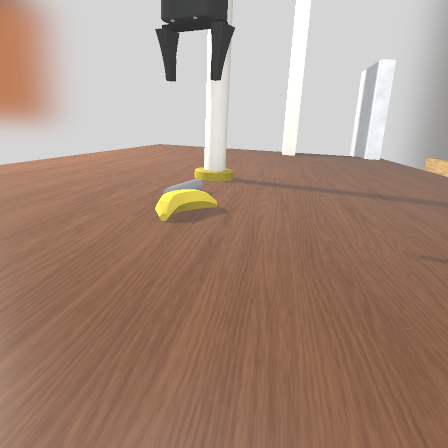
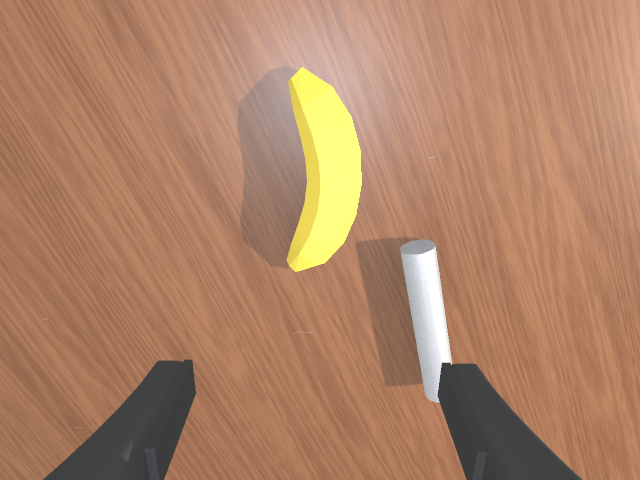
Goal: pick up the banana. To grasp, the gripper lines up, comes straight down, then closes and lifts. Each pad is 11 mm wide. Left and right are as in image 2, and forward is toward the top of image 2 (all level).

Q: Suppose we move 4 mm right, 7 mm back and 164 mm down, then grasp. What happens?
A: It's held firmly, and lifts cleanly.

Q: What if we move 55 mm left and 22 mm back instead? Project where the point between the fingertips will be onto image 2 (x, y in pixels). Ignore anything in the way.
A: [116, 443]

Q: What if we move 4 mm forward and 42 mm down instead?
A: [317, 285]

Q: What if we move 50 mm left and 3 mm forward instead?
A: [123, 366]

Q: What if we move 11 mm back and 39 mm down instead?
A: [317, 329]

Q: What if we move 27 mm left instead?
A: [214, 376]

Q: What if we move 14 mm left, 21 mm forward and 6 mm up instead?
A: [255, 320]
